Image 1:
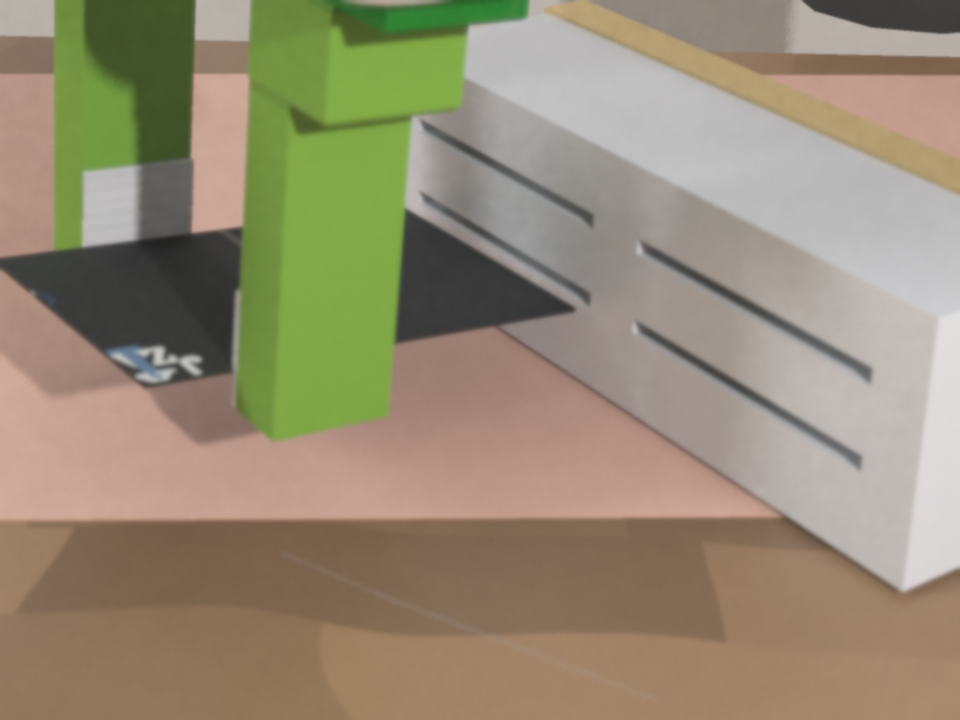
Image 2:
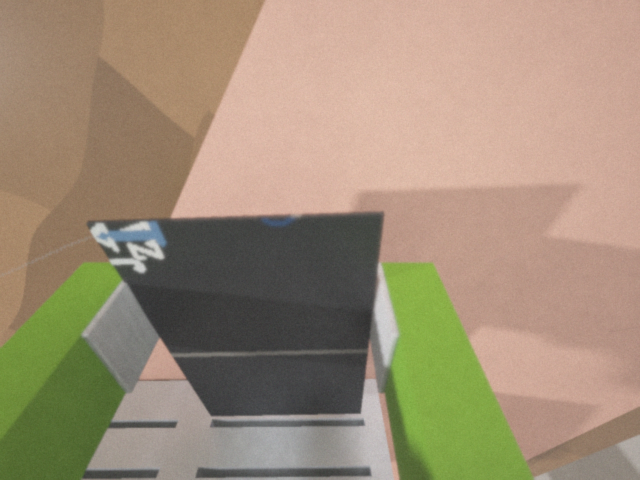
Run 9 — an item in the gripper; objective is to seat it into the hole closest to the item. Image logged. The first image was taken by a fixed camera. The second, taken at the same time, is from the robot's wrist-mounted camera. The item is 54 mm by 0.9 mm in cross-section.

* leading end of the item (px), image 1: (485, 256)
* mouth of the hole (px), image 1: (499, 245)
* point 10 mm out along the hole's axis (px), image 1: (455, 257)
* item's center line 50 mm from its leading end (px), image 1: (255, 291)
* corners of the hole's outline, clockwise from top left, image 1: (418, 189), (590, 292), (590, 307), (418, 203)
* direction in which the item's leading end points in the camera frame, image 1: [0.79, -0.15, 0.59]
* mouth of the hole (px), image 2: (288, 422)
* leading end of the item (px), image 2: (285, 414)
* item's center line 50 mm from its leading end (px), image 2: (264, 333)
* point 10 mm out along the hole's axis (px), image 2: (286, 407)
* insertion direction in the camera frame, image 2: [0.00, 0.86, 0.52]
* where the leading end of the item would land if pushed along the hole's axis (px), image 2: (286, 419)
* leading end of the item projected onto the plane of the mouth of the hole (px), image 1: (501, 251)
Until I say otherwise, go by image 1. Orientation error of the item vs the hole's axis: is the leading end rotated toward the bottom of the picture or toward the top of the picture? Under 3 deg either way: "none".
down
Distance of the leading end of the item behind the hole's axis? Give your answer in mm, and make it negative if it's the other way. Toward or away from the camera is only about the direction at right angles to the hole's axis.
-0.1
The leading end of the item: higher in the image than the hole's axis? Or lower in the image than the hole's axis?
lower
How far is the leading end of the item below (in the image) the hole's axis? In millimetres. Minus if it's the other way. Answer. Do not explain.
1.2
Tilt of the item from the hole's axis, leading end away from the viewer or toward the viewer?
away
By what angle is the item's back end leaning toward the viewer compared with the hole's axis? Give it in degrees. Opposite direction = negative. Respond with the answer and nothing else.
6
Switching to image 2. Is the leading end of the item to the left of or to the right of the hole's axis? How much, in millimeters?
left, 0.5 mm
